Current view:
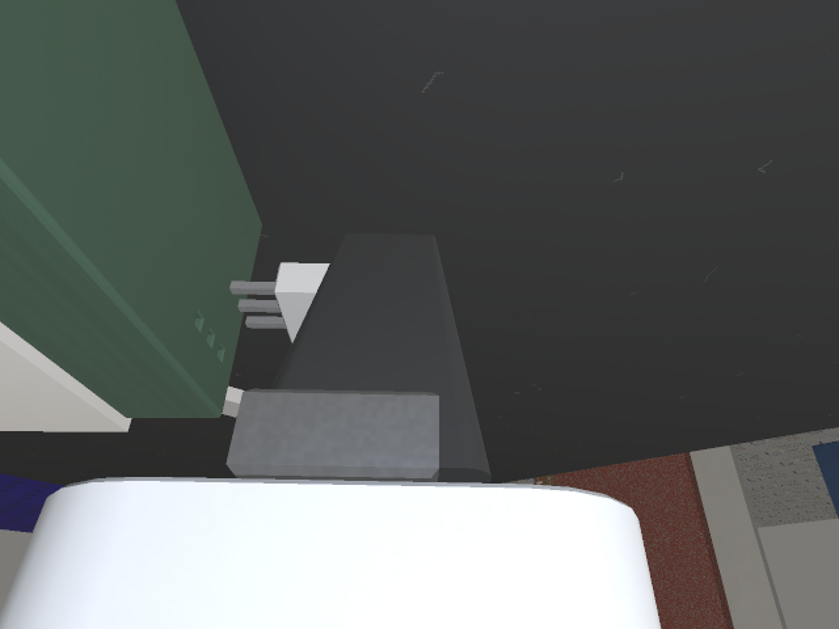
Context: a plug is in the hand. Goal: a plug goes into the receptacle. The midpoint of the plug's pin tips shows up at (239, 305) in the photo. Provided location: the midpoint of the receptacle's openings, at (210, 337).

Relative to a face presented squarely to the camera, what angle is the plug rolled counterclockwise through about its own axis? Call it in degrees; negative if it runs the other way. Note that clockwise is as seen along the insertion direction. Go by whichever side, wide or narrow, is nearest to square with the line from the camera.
-36
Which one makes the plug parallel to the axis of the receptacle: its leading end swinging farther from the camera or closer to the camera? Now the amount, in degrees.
1 degree farther
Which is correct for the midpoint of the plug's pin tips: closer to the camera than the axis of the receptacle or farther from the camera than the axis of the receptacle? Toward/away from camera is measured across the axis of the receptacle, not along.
farther
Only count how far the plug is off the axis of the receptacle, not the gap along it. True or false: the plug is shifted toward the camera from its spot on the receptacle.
False
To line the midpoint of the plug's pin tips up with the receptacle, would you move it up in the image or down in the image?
down
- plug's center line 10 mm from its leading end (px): (297, 306)
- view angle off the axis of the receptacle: 68 degrees
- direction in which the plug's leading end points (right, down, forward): [-1.00, -0.02, 0.00]
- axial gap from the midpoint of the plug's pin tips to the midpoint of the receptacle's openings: 1.5 mm
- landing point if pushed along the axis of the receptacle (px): (231, 305)
